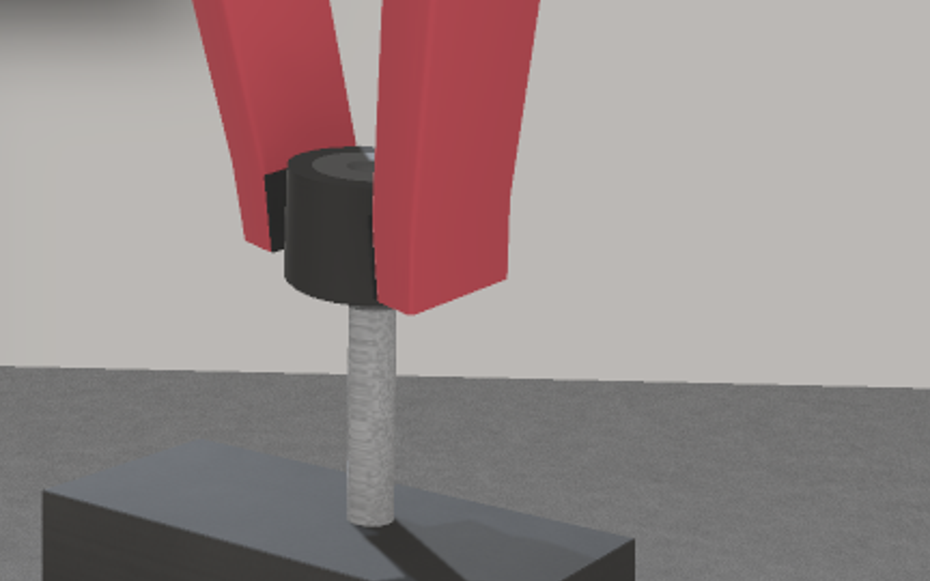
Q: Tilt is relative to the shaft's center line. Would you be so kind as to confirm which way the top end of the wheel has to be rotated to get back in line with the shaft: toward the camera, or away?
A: Away

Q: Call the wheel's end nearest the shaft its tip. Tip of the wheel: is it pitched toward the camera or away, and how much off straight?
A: Away, 8°

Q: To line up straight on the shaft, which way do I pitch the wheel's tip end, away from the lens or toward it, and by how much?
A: Toward the lens, 8°

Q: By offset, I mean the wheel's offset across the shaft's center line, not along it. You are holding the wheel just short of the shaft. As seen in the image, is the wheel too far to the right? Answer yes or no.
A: No

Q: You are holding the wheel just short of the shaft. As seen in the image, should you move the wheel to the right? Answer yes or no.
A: Yes

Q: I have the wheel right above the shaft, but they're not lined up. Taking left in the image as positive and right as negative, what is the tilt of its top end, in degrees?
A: -2°
